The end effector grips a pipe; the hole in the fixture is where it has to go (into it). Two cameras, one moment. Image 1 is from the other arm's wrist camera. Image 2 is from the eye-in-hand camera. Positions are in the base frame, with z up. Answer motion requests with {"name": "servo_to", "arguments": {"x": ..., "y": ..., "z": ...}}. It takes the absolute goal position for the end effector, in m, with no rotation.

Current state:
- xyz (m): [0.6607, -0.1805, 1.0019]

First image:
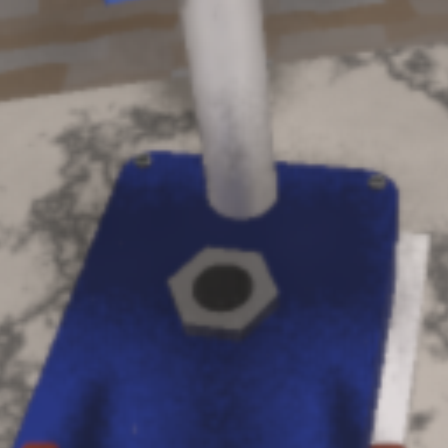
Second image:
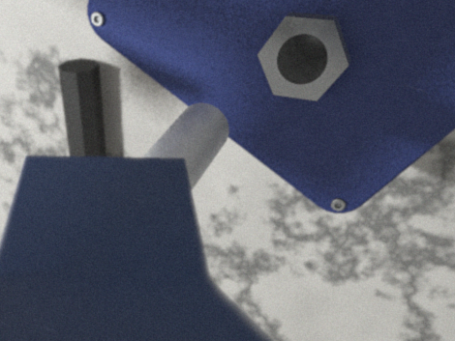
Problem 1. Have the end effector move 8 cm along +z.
{"name": "servo_to", "arguments": {"x": 0.6607, "y": -0.1805, "z": 1.0819}}
